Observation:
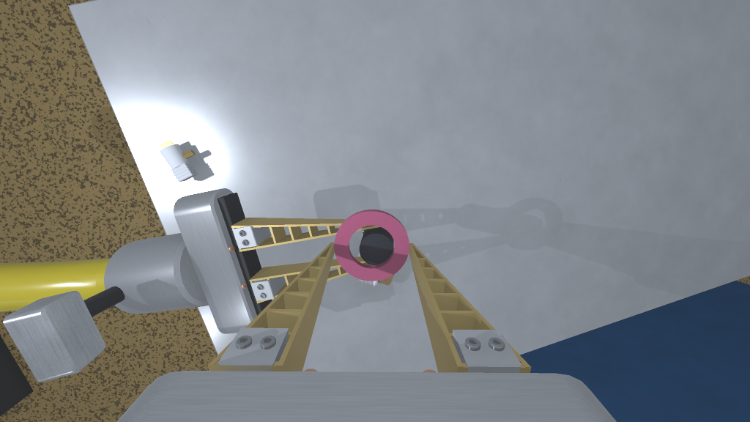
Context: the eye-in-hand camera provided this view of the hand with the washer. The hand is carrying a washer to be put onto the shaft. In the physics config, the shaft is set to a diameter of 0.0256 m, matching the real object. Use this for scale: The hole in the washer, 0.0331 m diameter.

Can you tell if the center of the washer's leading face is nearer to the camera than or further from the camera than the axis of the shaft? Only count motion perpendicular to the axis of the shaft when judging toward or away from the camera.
Nearer
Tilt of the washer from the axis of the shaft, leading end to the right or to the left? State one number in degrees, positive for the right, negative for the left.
-3.6
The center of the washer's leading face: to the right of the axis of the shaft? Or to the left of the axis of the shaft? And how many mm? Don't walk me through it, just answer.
Left, 3.9 mm
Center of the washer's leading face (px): (371, 244)
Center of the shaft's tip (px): (376, 250)
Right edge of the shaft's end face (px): (393, 252)
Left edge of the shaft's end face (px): (359, 247)
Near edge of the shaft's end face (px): (379, 233)
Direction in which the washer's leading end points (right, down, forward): [-0.01, -0.27, 0.96]
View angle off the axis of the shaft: 22.4°
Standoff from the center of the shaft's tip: 1.9 mm
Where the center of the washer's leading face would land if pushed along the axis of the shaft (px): (372, 243)
